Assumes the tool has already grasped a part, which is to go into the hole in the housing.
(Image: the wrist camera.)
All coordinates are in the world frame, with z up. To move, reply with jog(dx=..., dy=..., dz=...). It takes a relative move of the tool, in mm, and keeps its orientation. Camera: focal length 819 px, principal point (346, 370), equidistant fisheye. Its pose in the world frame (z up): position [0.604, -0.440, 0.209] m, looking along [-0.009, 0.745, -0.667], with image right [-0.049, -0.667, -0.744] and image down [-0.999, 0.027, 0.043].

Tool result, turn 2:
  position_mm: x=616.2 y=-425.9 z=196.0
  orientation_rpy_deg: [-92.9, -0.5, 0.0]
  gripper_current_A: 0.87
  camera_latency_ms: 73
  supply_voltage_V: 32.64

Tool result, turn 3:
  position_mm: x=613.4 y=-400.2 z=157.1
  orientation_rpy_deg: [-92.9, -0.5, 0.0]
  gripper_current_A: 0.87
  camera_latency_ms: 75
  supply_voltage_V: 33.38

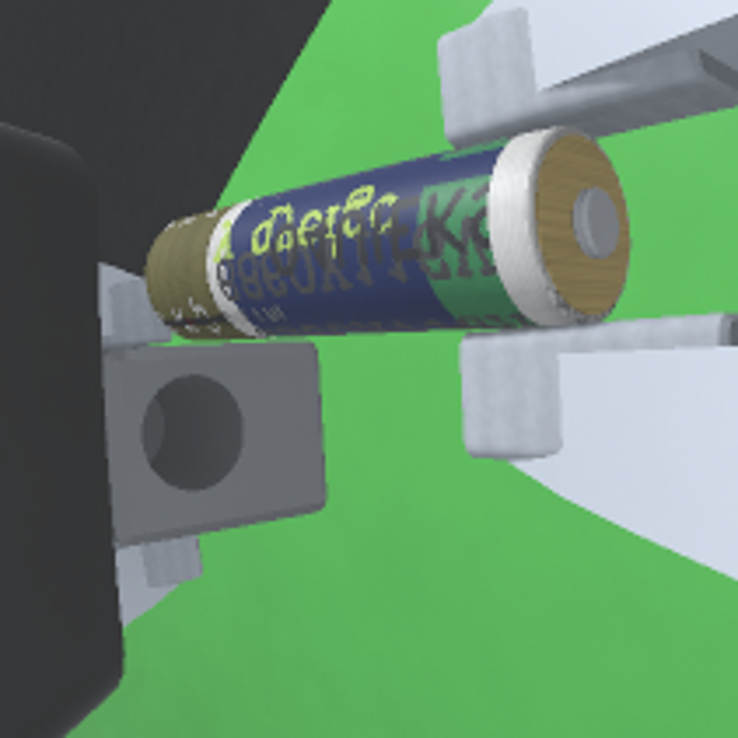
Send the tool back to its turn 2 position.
jog(dx=2.8, dy=-25.7, dz=38.9)
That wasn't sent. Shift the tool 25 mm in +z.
jog(dx=0.0, dy=0.0, dz=25.0)
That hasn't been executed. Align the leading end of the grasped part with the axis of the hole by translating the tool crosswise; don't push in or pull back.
jog(dx=-18.4, dy=-0.2, dz=-4.4)
